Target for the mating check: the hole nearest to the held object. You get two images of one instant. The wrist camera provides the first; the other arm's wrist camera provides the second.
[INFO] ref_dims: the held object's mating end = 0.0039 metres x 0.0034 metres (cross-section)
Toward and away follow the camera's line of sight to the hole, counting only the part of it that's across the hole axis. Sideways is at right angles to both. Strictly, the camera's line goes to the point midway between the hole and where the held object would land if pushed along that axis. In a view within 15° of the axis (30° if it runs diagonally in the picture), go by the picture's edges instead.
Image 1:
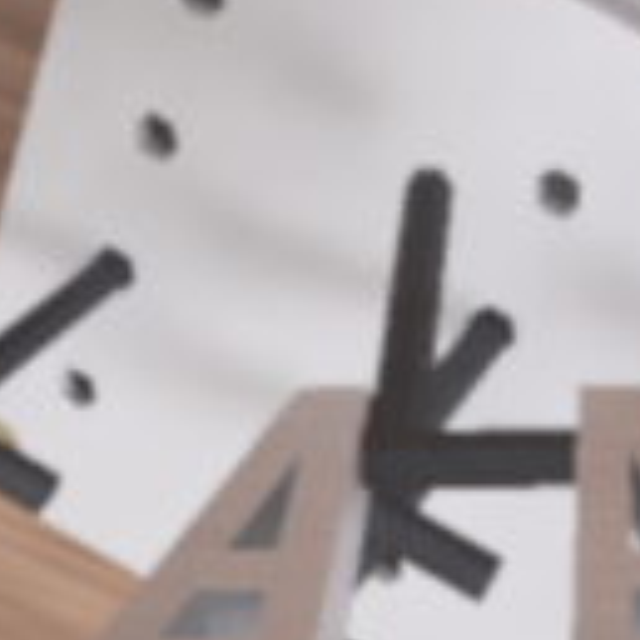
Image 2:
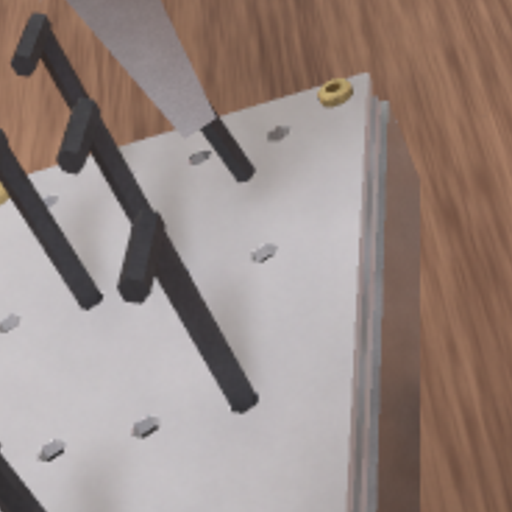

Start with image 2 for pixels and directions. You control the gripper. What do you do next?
Tilt the held object's rear end 7° right and 19° away from the camera, pivoting on its tip. Turn it 24° clockwise, as seen from its rear end. Move the held object 3 mm left and 8 mm towards the camera. Then slide it straight in.
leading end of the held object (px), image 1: (429, 184)
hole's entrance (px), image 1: (556, 193)
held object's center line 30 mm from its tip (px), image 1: (398, 424)
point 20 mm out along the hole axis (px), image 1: (468, 296)
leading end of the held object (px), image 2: (245, 173)
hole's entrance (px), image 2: (263, 252)
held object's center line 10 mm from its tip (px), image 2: (216, 132)
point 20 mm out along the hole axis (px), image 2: (208, 142)
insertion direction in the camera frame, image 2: [0.29, 0.63, 0.72]
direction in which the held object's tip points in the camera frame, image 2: [0.28, 0.34, 0.90]
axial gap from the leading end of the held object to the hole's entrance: 9 mm
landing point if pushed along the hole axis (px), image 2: (268, 221)
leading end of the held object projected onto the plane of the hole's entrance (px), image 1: (471, 143)
